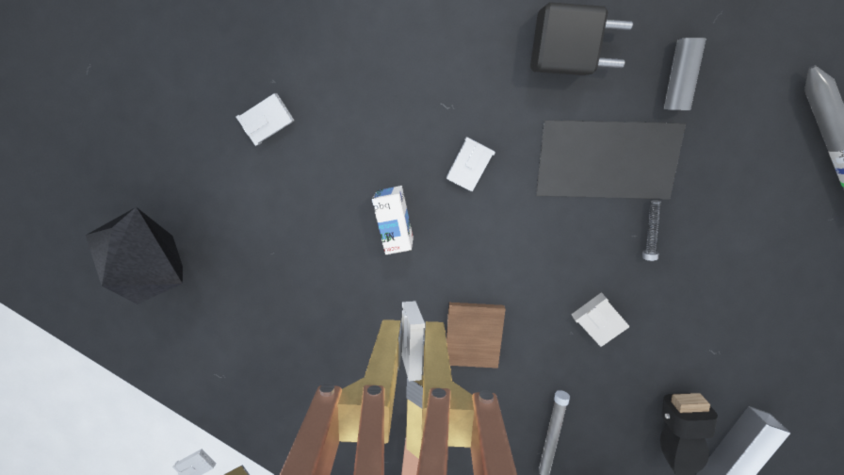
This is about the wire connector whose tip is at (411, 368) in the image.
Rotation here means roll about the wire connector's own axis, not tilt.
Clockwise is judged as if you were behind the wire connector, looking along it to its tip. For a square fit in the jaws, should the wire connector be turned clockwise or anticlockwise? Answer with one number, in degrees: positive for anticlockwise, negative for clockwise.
-13
